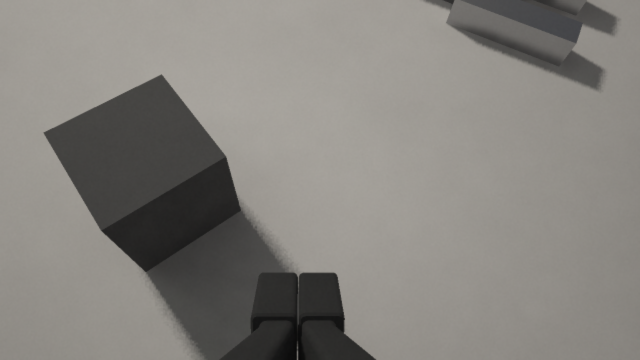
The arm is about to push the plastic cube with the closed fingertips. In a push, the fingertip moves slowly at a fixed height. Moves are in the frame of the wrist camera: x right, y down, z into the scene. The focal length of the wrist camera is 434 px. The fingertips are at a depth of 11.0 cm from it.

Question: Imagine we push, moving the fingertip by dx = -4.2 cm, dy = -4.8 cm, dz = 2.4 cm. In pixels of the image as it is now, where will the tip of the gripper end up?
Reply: [164, 136]

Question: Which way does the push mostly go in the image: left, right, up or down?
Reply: up

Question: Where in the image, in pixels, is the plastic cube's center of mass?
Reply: [153, 176]

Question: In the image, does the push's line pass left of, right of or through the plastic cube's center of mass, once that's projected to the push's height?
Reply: Right of it

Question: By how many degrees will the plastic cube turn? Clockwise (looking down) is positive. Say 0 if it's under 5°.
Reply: -29

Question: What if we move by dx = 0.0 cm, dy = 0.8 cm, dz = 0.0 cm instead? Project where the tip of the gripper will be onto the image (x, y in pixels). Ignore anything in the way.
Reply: [297, 348]
